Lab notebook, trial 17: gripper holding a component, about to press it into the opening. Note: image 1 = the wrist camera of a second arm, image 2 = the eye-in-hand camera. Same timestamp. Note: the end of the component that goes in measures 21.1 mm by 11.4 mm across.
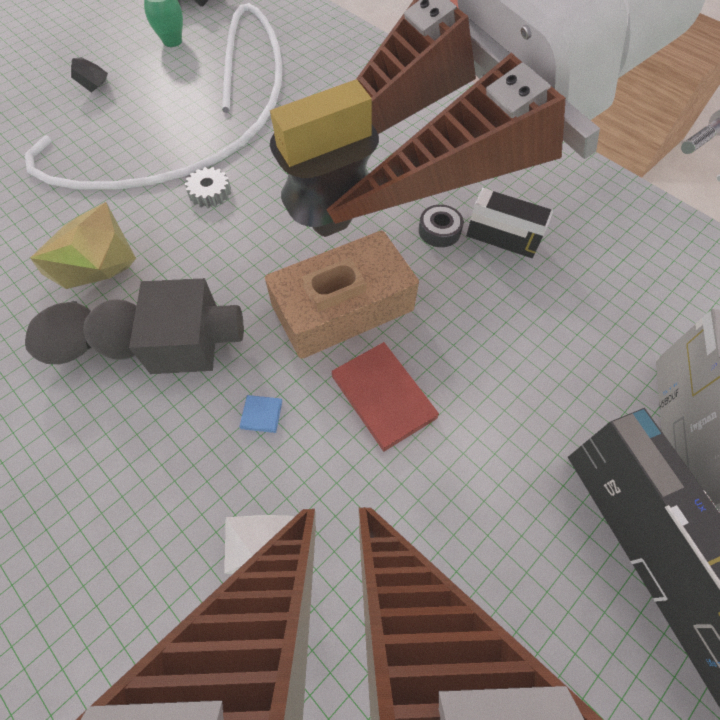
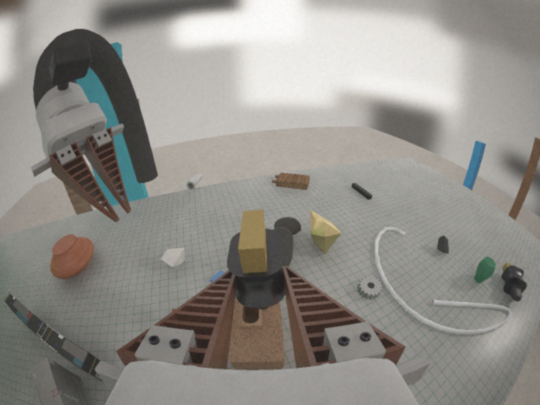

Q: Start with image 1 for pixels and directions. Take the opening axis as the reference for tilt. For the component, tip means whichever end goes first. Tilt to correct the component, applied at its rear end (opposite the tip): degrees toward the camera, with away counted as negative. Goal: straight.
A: -3°
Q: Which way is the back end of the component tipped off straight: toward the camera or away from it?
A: The back end is tipped toward the camera.
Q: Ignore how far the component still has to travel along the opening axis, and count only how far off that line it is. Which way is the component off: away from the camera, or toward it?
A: away
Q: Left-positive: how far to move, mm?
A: 1 mm
